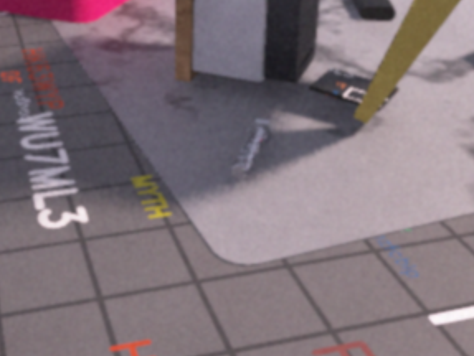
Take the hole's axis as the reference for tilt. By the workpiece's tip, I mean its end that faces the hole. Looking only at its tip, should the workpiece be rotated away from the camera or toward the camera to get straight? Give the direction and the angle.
Toward the camera, 7.9°
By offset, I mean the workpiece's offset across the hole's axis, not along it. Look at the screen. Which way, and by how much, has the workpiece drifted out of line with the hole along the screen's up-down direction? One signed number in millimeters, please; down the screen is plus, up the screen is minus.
+8.4 mm
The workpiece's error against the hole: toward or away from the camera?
Toward
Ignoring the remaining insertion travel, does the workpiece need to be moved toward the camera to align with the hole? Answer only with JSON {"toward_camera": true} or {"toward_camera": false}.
{"toward_camera": false}
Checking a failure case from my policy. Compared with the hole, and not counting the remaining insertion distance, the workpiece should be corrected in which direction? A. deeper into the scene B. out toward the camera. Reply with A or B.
A
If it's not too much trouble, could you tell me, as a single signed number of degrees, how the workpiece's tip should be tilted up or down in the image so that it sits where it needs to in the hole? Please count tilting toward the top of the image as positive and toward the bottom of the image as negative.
-6.9°
